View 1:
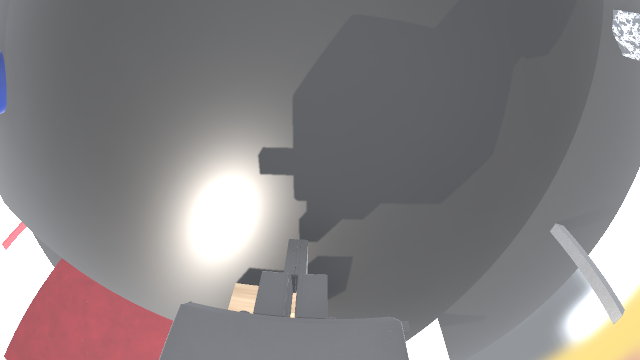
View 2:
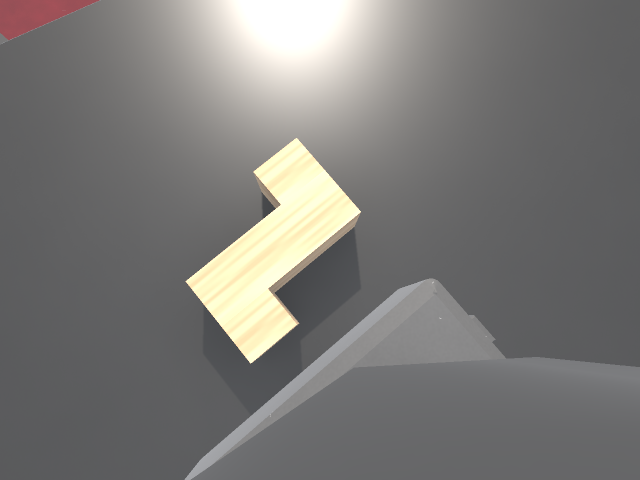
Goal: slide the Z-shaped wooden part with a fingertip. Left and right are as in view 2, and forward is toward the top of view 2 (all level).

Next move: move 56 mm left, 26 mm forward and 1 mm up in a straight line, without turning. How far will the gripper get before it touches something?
About 36 mm
